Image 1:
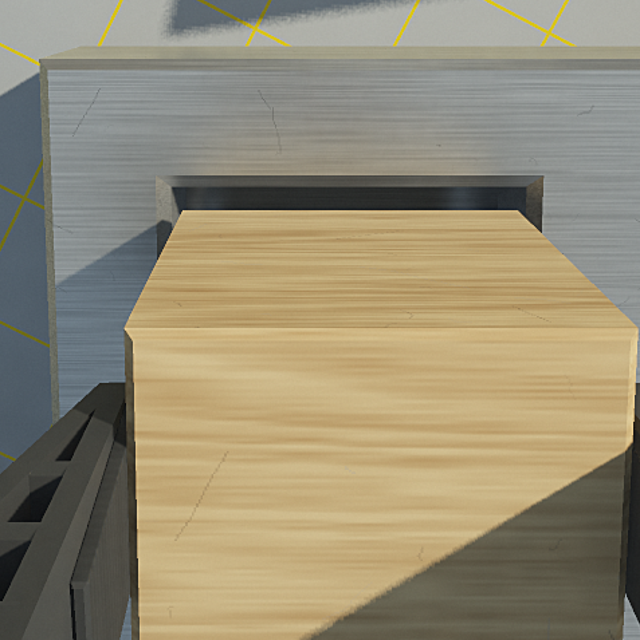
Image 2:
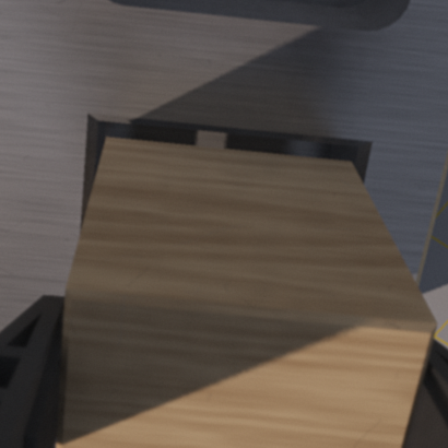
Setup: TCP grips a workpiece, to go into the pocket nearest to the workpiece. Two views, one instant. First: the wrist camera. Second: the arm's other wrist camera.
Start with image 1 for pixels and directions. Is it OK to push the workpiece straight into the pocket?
Yes. It's lined up and straight, so push it straight in.
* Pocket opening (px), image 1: (348, 322)
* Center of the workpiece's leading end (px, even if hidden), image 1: (348, 329)
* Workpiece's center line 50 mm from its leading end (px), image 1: (373, 479)
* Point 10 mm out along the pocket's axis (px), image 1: (352, 344)
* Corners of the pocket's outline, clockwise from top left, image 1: (169, 189), (529, 189), (520, 450), (174, 450)
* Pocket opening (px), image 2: (217, 228)
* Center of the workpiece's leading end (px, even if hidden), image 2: (217, 229)
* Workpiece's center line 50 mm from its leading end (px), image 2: (231, 388)
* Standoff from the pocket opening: 2 mm
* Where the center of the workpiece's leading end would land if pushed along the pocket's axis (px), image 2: (217, 226)
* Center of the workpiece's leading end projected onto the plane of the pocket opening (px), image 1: (348, 325)
